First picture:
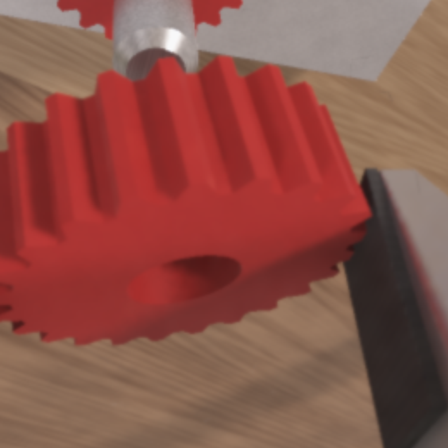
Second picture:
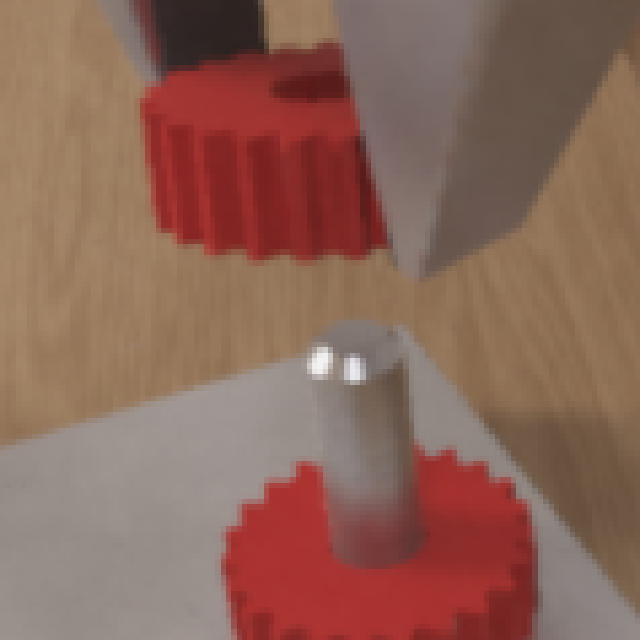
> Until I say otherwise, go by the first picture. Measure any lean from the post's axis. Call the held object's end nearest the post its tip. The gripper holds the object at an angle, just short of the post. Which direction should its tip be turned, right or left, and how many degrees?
Right, 8.5 degrees
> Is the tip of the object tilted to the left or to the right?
The tip is tilted to the left.
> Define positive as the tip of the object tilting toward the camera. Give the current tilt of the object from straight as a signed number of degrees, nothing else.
8.0
